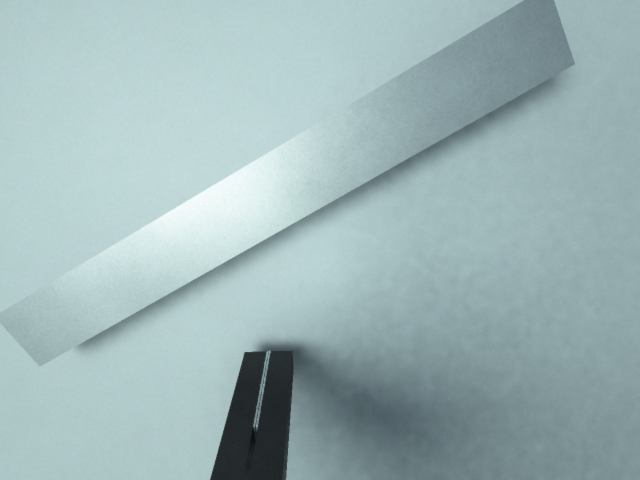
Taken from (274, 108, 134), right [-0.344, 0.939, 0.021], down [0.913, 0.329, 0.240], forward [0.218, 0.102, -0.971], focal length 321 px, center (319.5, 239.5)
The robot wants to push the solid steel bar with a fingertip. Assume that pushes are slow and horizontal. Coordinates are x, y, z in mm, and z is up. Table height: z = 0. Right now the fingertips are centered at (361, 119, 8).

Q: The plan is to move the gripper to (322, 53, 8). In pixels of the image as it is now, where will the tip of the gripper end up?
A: (141, 228)

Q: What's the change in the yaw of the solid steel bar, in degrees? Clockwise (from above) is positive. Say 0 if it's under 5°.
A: 17
